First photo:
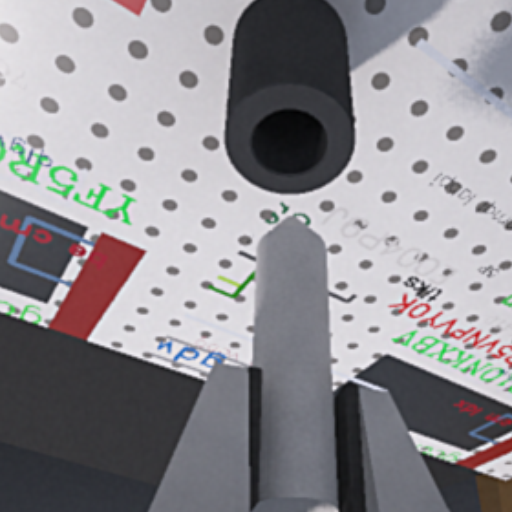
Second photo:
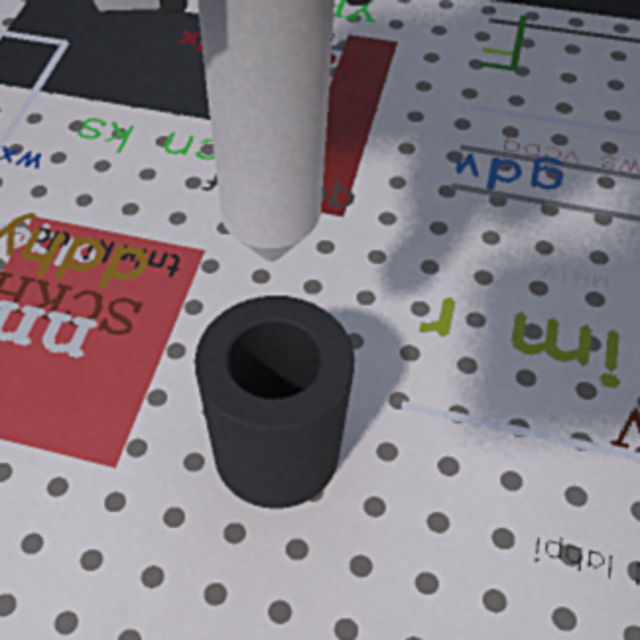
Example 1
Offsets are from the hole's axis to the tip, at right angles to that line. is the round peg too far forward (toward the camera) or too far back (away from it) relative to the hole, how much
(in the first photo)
too far forward, 1 mm
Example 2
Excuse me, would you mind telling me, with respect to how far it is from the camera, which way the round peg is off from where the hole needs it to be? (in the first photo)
Too near the camera
